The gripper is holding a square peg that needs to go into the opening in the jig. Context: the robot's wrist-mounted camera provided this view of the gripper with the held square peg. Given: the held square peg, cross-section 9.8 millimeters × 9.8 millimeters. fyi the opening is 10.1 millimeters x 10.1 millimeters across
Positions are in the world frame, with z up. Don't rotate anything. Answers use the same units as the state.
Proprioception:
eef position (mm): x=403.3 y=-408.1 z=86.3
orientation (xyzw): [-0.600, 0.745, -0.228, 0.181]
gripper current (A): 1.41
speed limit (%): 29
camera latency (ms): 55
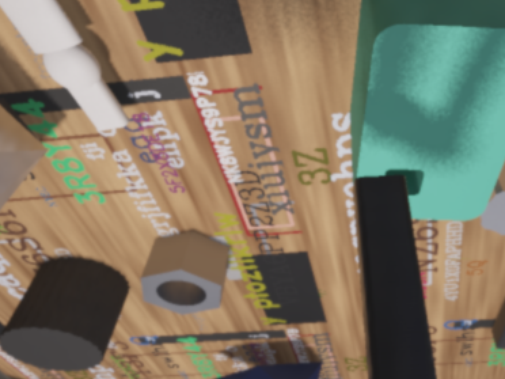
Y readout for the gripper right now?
-408.1 mm

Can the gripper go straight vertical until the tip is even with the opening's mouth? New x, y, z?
x=403.3 y=-408.1 z=68.7
